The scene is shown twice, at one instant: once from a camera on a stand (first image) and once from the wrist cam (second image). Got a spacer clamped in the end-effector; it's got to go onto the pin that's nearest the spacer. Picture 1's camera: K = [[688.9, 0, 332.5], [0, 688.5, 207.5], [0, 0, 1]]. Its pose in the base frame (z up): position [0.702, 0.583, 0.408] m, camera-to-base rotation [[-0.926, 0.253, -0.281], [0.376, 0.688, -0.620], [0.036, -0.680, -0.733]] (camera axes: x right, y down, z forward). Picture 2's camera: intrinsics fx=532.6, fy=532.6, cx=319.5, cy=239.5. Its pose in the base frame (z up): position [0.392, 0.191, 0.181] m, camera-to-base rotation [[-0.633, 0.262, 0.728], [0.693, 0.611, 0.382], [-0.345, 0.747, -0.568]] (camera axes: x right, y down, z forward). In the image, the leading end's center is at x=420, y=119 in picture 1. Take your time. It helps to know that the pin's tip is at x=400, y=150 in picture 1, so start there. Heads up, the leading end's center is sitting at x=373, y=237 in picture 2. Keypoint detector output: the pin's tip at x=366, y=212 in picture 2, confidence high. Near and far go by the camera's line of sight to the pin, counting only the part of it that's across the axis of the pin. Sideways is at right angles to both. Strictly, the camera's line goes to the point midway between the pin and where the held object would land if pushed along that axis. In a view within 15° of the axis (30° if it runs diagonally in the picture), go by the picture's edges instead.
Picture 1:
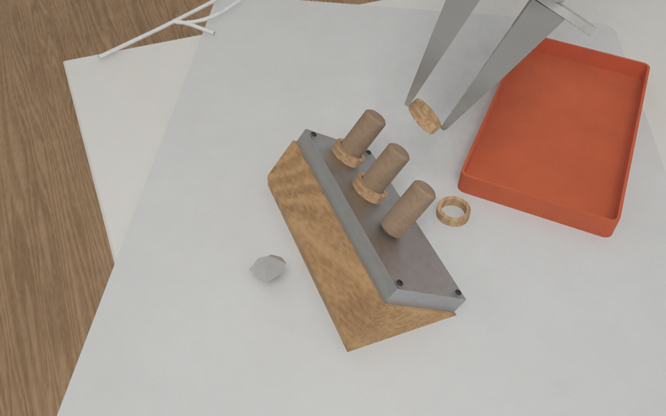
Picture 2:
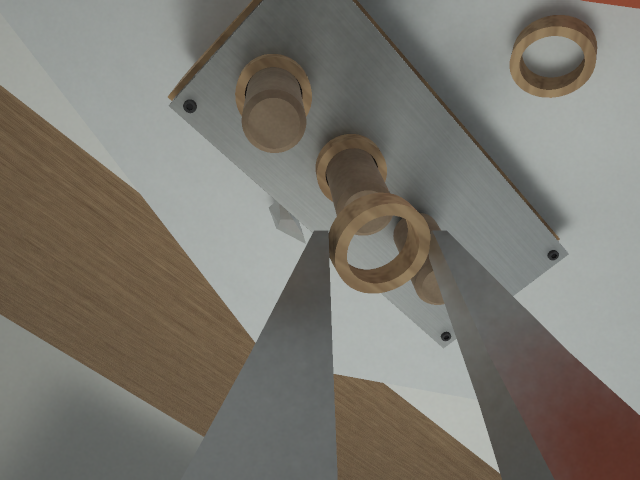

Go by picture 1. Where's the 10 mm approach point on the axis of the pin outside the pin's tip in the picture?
x=409, y=139

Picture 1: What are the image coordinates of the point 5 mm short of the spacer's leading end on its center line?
x=426, y=115

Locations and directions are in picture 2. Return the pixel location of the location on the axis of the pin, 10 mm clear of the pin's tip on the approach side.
x=371, y=225

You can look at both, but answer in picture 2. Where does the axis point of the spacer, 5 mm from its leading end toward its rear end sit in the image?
x=380, y=245

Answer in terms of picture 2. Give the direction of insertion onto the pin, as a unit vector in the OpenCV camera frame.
[-0.08, -0.46, 0.88]

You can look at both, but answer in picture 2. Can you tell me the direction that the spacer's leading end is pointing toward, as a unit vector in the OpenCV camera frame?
[-0.26, -0.45, 0.85]

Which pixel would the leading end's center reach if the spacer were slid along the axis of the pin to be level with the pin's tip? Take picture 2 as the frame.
x=360, y=200

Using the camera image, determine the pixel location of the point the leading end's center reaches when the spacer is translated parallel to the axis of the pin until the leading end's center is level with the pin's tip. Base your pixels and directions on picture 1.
x=399, y=146

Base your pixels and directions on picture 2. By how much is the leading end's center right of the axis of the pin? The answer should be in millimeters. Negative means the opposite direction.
-1

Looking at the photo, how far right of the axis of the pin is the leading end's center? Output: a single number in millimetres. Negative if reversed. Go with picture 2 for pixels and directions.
-1

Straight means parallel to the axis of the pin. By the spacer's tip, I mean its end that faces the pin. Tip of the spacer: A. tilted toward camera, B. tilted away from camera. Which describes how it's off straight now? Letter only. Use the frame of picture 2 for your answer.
A

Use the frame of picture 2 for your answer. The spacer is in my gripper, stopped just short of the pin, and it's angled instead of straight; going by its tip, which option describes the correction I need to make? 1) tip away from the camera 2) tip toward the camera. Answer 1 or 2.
1

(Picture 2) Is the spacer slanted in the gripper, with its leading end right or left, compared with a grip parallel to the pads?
left

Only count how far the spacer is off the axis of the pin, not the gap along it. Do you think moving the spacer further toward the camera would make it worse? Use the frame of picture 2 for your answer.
Yes

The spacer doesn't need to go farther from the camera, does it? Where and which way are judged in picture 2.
Yes, it does.

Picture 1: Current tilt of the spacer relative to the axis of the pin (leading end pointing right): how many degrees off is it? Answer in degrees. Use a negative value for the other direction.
-10.7

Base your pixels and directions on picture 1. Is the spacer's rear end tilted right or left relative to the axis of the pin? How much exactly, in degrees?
10.7° right

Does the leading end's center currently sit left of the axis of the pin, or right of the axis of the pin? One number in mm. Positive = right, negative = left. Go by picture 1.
-2
